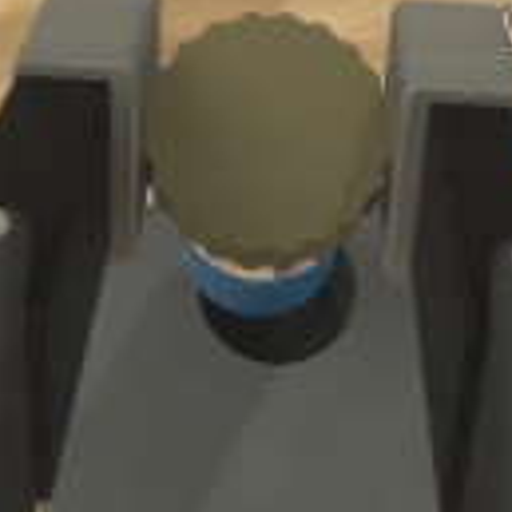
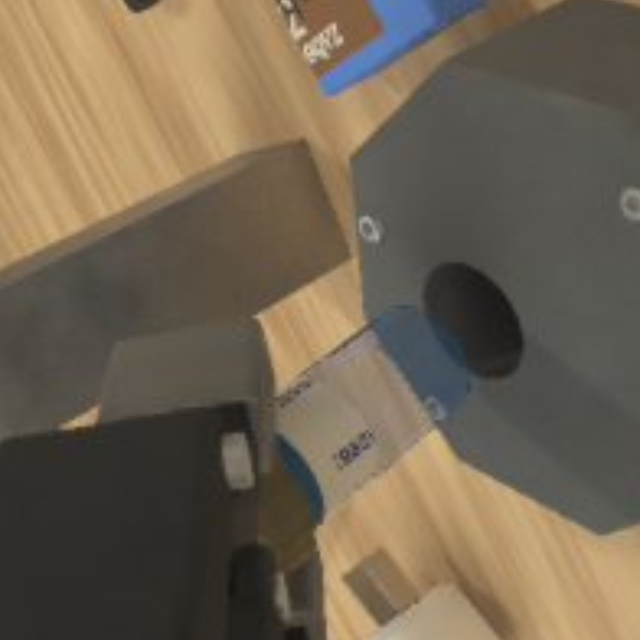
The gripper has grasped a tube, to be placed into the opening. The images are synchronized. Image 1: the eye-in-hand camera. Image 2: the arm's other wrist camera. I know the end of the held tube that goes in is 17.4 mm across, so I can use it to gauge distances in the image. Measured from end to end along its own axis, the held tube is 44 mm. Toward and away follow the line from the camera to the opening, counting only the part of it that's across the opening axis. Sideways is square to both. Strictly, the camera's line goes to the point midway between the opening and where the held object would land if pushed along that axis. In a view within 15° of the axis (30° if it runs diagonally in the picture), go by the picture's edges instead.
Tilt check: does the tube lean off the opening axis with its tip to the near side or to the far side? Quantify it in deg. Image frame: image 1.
5° to the far side
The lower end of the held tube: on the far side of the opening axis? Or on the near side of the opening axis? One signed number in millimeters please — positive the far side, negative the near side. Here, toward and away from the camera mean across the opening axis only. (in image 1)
+2.8
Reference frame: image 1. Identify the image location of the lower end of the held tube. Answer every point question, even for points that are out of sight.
[259, 243]
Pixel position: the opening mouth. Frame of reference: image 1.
[277, 287]
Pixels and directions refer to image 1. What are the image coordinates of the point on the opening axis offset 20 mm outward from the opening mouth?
[284, 233]
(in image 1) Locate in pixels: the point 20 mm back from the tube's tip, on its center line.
[262, 198]
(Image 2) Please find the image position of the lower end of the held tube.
[425, 355]
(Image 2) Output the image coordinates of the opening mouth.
[471, 321]
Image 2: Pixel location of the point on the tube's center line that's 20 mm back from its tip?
[334, 429]
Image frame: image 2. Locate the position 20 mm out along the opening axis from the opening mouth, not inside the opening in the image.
[375, 388]
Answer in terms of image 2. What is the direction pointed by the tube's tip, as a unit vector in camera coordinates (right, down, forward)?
[0.71, -0.37, 0.60]
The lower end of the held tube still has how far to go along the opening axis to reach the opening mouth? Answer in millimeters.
7.5 mm
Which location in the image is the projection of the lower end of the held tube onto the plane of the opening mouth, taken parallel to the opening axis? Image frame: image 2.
[459, 331]
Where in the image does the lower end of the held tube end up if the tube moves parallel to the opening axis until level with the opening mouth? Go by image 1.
[257, 262]
